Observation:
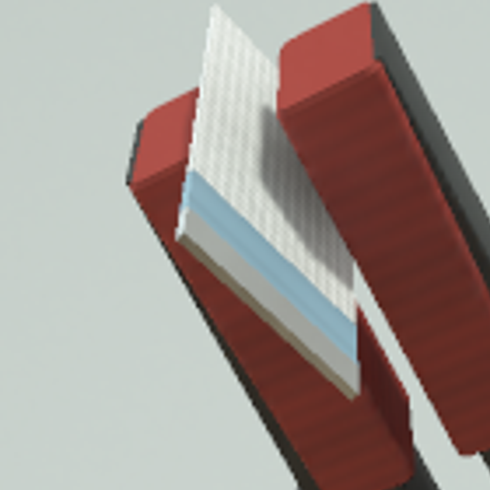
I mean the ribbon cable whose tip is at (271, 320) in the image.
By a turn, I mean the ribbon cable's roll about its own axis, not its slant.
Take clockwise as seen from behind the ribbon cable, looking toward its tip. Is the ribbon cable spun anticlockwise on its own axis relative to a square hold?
No
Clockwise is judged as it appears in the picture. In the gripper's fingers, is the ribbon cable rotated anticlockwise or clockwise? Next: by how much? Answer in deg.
16° anticlockwise
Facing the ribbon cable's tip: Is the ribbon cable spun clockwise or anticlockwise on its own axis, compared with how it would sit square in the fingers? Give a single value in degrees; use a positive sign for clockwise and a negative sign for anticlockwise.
-16
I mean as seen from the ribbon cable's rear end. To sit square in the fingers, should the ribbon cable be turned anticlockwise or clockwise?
Anticlockwise
